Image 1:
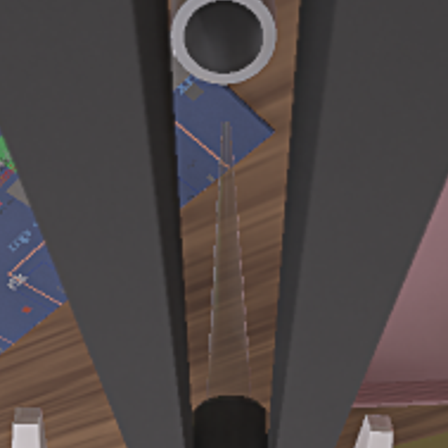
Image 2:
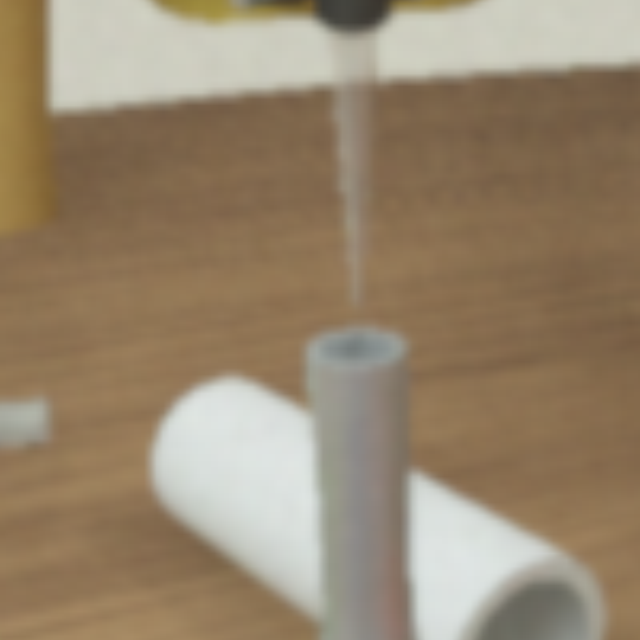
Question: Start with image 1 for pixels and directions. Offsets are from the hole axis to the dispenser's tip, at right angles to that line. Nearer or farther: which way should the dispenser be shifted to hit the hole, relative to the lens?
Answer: Nearer

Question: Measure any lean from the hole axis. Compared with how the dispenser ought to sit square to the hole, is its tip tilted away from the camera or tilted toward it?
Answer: Toward it

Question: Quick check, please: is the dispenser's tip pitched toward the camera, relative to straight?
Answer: Yes
